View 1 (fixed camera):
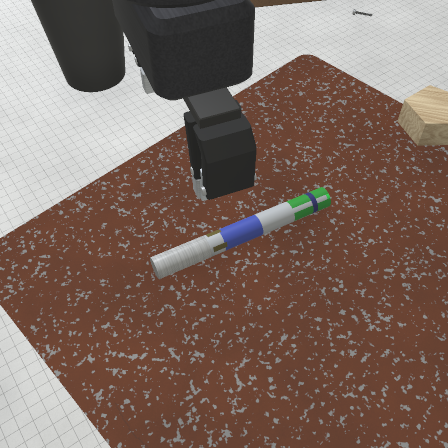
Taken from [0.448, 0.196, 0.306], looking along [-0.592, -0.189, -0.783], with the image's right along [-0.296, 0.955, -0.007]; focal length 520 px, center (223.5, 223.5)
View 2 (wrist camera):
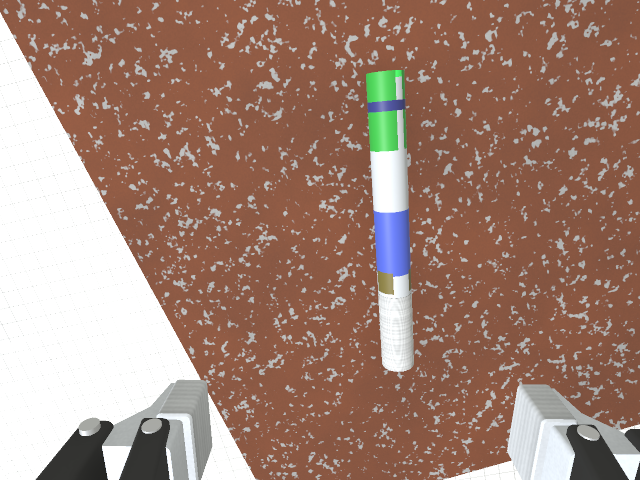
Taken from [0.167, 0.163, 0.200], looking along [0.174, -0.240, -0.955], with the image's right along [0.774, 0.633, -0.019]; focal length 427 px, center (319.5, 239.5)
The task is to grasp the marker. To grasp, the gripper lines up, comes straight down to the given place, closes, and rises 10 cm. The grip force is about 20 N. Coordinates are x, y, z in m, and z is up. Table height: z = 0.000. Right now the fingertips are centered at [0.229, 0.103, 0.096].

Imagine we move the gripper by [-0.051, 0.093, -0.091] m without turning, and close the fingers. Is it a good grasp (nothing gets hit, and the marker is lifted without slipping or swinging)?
Yes.

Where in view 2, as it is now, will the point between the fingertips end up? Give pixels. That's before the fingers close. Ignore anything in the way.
[396, 62]

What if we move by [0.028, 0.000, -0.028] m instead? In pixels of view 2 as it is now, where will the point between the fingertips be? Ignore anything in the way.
[412, 406]

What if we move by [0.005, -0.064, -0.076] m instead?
[272, 397]

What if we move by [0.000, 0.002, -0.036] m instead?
[355, 346]

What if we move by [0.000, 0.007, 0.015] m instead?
[382, 438]

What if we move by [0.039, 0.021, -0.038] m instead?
[465, 367]

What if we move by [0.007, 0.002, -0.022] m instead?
[375, 378]

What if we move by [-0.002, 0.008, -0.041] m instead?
[363, 325]
